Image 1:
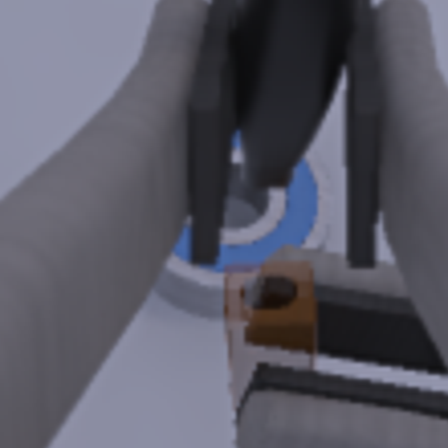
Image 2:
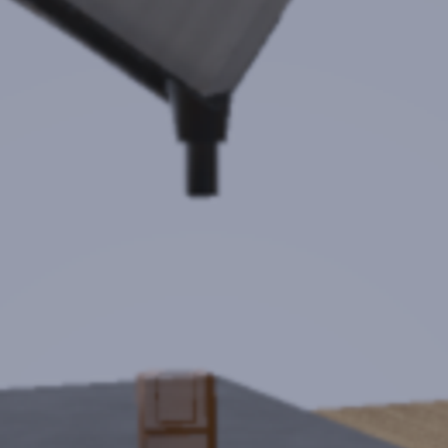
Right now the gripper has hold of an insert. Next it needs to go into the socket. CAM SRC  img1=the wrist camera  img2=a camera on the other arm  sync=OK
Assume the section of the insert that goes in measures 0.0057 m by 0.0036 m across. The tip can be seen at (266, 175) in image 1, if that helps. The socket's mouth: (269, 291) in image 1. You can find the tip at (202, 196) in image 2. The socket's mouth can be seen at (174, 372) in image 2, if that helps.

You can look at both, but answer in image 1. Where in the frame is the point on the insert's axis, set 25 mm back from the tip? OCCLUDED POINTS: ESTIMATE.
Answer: (292, 37)
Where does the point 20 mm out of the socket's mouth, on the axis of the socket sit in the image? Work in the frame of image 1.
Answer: (266, 203)
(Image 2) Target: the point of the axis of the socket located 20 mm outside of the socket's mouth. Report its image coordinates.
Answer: (169, 191)
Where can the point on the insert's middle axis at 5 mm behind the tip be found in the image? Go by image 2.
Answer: (201, 150)
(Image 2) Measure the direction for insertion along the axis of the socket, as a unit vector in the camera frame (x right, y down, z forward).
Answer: [0.03, 0.99, 0.17]
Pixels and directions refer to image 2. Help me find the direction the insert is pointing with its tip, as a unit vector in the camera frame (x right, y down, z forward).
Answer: [0.02, 0.96, 0.27]
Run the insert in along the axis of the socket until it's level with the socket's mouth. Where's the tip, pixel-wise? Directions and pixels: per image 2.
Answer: (207, 371)
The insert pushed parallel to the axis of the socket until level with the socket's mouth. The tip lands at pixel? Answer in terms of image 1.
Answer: (269, 262)
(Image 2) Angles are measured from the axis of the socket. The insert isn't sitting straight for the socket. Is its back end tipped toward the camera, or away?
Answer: Toward
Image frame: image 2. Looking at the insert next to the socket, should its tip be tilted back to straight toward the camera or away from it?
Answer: Its tip should be tilted back toward the camera.
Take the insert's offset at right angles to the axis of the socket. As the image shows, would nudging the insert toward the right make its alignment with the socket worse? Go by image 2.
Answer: Yes
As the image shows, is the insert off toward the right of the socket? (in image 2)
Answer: Yes
